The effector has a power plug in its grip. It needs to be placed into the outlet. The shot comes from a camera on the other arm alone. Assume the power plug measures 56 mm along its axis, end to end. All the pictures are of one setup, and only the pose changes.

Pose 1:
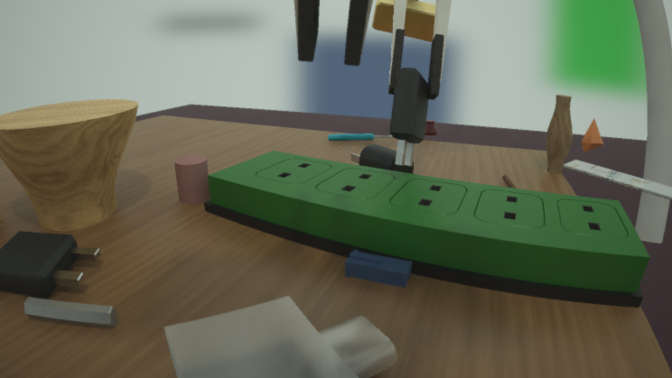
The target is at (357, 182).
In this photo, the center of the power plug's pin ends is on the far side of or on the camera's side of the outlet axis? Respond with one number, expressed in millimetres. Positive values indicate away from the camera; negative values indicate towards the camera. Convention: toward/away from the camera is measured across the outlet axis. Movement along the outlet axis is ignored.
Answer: 14.6

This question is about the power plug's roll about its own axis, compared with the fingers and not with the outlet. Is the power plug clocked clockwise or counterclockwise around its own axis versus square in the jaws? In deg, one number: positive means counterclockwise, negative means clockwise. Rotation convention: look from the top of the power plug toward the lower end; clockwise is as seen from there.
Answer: -17

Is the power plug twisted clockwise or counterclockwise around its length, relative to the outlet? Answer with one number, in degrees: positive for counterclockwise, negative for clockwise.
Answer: 3
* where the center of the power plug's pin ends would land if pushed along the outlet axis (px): (403, 175)

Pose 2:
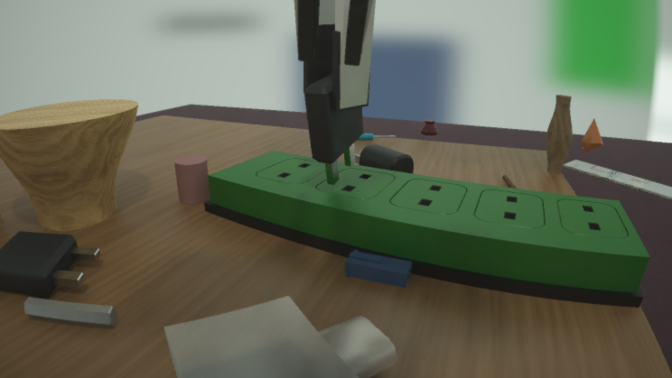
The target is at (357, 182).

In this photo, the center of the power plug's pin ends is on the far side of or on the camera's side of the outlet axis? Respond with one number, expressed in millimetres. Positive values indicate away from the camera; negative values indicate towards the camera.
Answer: 0.1

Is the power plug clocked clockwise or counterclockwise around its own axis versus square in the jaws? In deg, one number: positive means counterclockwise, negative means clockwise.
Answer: 31

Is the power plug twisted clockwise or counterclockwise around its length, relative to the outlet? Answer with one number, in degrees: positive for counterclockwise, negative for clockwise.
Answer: 1
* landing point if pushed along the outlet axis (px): (342, 181)

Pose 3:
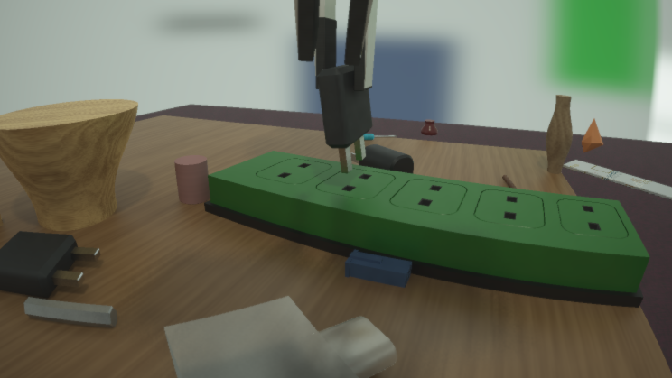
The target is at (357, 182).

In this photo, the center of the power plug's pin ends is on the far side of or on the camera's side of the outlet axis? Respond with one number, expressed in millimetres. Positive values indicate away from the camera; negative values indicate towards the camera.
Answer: 0.9

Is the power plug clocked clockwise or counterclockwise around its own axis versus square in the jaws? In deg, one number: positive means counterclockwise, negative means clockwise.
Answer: -5

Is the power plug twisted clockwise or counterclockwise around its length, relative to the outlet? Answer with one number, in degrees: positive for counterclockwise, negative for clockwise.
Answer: 5
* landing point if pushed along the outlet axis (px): (354, 181)

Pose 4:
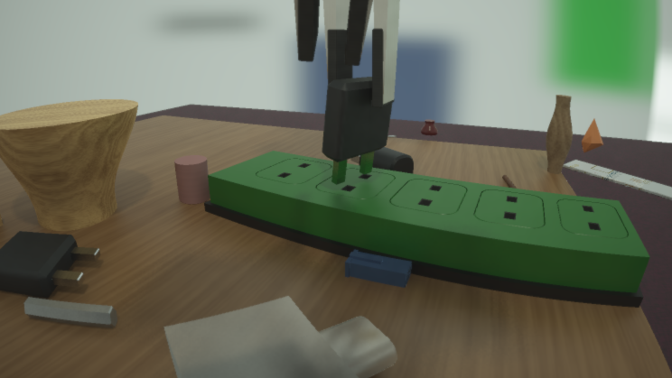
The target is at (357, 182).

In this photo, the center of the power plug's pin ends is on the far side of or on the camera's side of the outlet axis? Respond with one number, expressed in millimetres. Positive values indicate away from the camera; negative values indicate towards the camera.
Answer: -2.7

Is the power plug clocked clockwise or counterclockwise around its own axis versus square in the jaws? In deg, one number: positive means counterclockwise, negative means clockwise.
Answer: -18

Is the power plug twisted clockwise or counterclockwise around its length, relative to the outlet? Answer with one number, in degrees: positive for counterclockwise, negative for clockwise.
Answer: -18
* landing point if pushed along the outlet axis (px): (352, 183)

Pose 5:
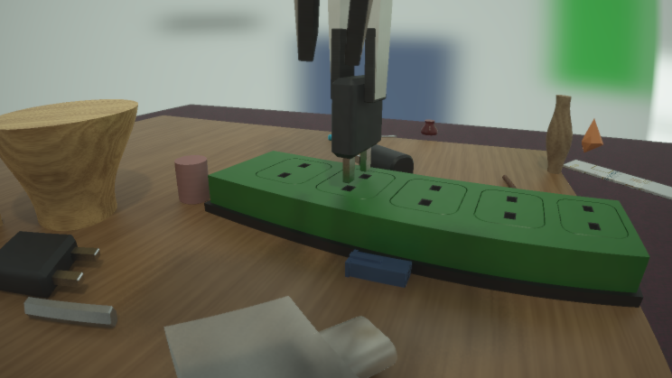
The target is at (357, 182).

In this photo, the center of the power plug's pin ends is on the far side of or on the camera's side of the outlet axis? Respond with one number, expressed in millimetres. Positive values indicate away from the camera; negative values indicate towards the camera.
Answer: 0.0

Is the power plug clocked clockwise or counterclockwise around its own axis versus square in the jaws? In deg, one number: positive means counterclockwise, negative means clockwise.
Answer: 0

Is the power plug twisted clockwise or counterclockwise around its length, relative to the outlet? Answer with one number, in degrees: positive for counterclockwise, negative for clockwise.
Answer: 0
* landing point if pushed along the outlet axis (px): (357, 182)

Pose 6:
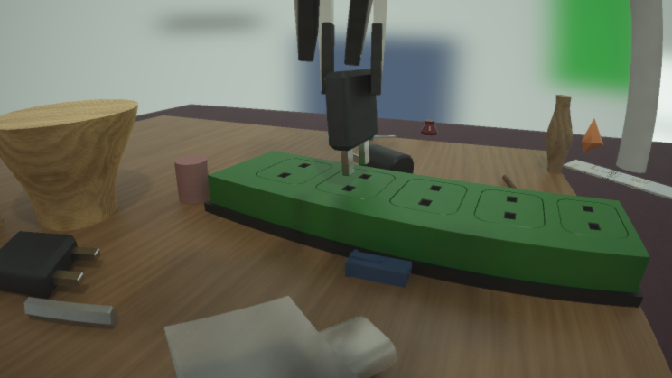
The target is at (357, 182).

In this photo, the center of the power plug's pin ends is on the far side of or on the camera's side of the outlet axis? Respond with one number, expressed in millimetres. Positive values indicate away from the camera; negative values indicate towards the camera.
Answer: 2.5

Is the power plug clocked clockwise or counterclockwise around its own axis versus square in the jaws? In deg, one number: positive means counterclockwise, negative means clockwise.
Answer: -23

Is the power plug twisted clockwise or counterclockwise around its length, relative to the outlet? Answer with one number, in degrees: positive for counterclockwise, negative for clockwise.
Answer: 1
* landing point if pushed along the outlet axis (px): (356, 180)

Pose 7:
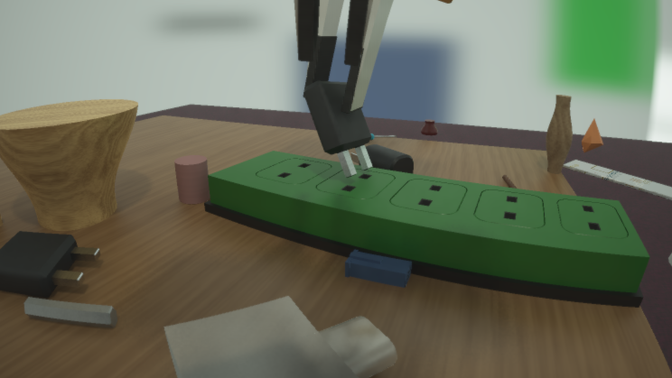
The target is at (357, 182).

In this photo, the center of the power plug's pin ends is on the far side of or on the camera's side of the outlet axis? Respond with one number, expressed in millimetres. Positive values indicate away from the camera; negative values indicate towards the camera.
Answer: 6.3

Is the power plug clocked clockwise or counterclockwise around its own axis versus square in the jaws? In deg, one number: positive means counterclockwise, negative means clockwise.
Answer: -4

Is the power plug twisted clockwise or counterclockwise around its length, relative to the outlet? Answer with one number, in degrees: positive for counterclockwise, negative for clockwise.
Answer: 0
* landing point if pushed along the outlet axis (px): (360, 178)

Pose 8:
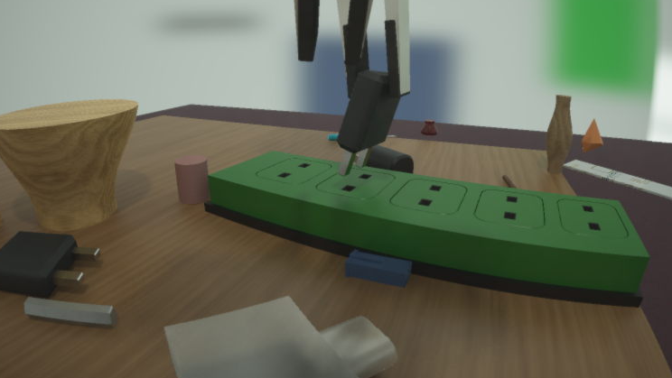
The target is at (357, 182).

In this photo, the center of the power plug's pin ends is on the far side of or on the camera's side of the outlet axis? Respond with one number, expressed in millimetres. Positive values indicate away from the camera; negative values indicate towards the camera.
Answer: -4.6

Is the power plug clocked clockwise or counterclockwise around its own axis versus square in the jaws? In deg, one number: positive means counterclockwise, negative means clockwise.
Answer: 1

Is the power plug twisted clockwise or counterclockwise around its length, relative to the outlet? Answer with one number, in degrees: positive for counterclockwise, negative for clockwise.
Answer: 0
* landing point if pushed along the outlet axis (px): (351, 184)
